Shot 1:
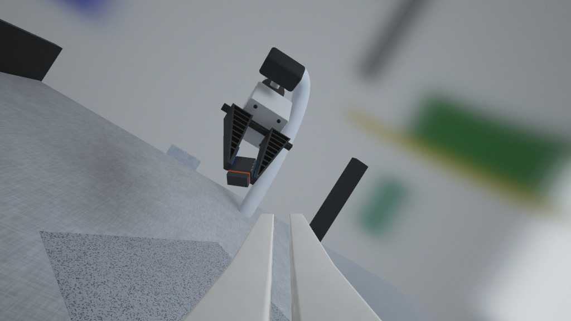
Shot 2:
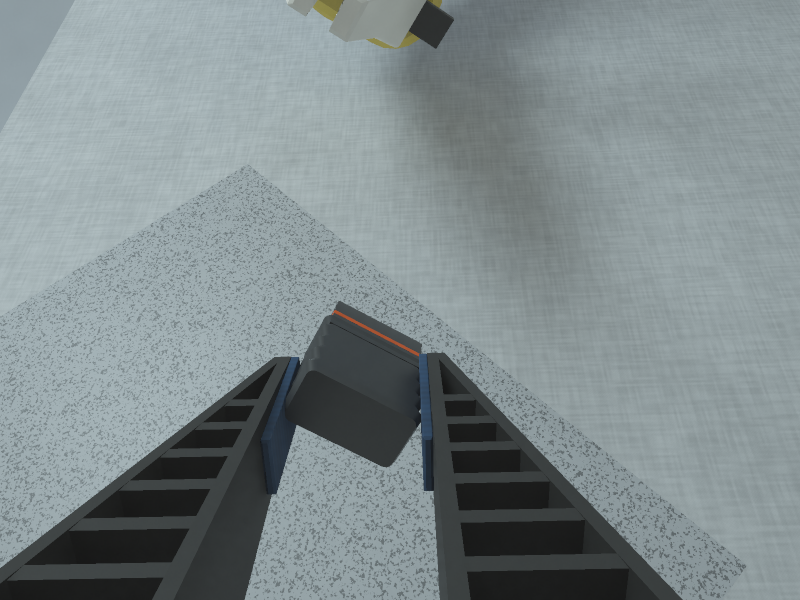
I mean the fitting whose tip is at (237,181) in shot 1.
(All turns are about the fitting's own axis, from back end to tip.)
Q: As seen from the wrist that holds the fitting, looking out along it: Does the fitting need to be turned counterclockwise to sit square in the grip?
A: yes
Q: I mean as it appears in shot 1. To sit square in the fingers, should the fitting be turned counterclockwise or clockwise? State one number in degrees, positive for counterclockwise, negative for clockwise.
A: -30
